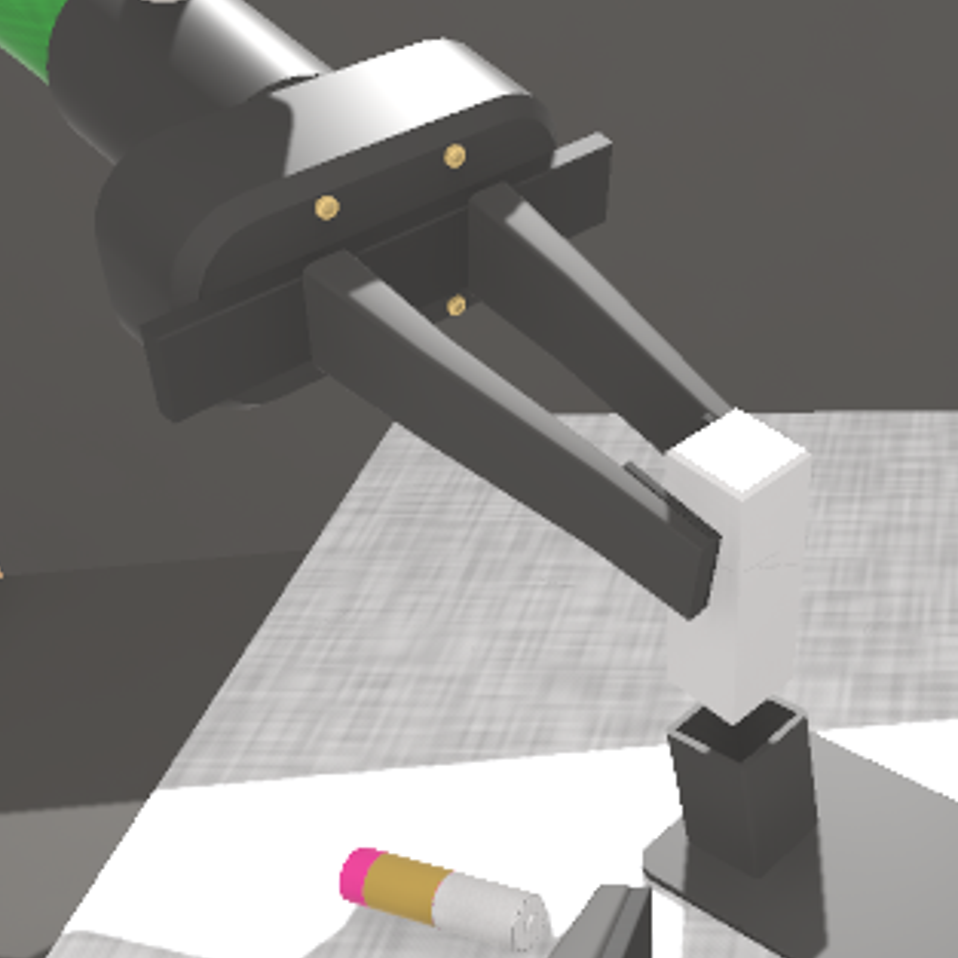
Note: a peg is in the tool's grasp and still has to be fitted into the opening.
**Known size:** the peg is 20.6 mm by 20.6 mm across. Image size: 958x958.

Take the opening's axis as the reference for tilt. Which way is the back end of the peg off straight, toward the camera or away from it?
Toward the camera, by 8.3°.

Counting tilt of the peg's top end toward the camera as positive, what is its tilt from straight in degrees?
8.3°

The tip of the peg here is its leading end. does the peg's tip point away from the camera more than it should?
yes

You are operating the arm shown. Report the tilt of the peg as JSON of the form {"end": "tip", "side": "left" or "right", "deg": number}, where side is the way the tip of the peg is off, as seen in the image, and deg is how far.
{"end": "tip", "side": "left", "deg": 7.2}

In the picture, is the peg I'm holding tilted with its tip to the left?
Yes
